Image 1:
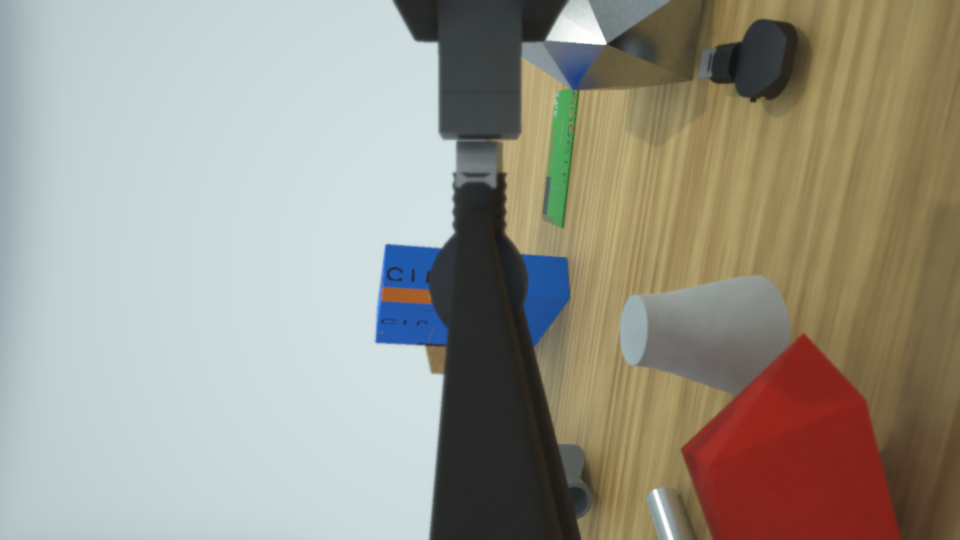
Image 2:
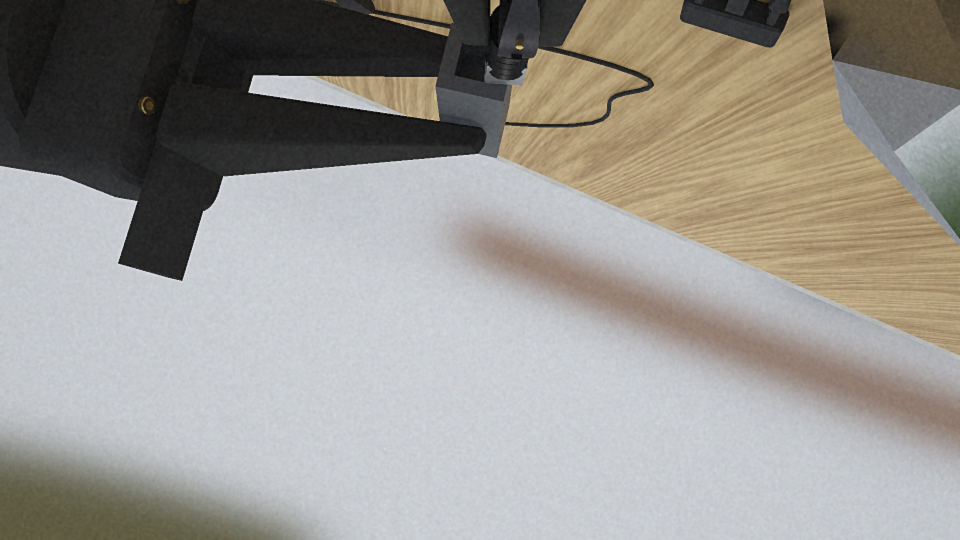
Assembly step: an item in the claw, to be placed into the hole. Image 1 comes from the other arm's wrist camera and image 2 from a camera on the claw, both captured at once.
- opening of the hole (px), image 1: (479, 136)
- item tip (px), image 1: (480, 141)
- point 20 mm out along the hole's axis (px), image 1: (479, 235)
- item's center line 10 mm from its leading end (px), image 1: (479, 189)
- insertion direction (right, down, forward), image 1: [0.00, -0.99, -0.10]
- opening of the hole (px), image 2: (477, 61)
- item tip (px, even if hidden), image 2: (503, 67)
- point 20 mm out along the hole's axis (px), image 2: (477, 17)
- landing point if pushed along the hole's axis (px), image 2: (503, 67)
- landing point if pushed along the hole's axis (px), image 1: (480, 139)

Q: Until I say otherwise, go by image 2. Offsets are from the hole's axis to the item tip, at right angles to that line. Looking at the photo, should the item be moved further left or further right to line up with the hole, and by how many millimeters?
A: Further left, 6.0 mm

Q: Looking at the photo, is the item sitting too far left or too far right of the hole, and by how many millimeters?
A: Too far right, 6.0 mm

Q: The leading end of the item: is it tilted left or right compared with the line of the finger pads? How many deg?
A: 5 degrees left

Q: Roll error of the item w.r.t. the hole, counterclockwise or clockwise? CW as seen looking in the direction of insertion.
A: counterclockwise

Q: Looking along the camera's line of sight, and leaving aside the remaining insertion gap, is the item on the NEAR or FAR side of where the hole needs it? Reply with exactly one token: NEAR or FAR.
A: NEAR

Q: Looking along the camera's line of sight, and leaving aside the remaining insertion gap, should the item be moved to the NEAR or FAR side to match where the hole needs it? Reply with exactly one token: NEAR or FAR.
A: FAR

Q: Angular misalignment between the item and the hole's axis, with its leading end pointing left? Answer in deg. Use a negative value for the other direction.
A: 3

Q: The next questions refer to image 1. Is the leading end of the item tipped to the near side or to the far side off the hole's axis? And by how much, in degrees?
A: 3 degrees to the near side
